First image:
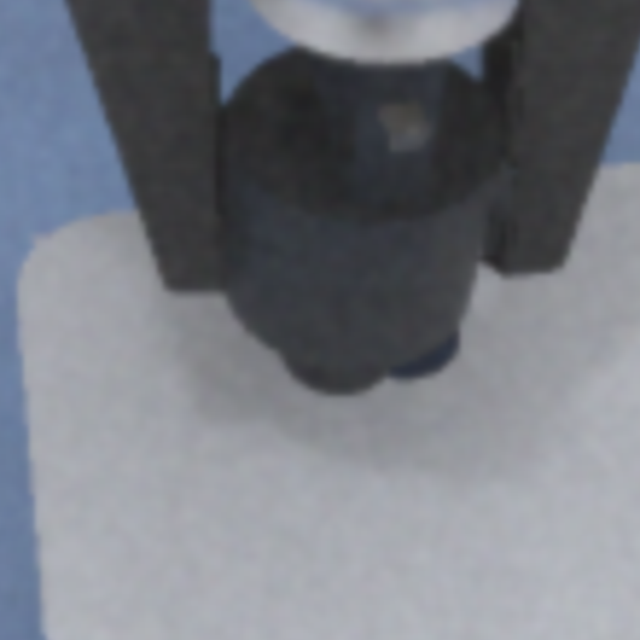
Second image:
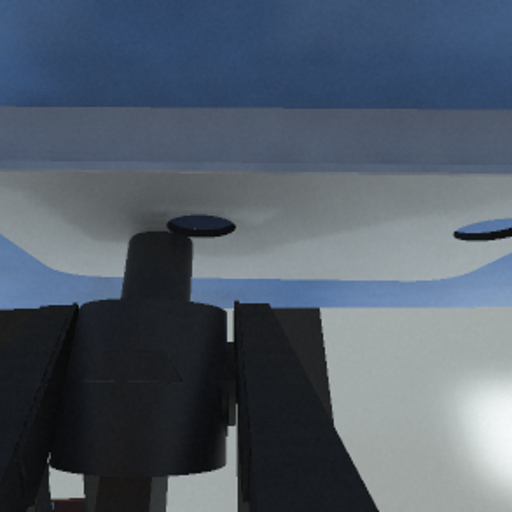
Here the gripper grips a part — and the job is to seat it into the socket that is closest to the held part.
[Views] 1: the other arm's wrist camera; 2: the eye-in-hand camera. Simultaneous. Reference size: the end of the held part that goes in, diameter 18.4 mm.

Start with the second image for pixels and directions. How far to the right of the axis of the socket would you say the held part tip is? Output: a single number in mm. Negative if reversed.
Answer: -10.9
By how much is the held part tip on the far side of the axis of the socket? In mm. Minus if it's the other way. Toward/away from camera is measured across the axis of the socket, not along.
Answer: +6.1
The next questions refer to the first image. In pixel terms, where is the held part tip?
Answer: (337, 353)
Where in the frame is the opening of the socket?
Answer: (399, 334)
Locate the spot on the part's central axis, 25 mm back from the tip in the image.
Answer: (350, 240)
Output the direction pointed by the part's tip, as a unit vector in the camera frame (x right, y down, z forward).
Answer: [0.01, 0.60, 0.80]
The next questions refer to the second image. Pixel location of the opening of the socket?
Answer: (201, 227)
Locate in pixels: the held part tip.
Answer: (161, 240)
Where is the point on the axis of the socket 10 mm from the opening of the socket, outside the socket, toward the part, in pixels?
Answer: (199, 265)
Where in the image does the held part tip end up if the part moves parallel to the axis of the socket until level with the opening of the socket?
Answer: (162, 232)
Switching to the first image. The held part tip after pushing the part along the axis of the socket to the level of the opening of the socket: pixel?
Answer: (336, 364)
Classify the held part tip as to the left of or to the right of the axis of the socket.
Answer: left
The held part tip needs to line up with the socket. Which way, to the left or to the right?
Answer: right
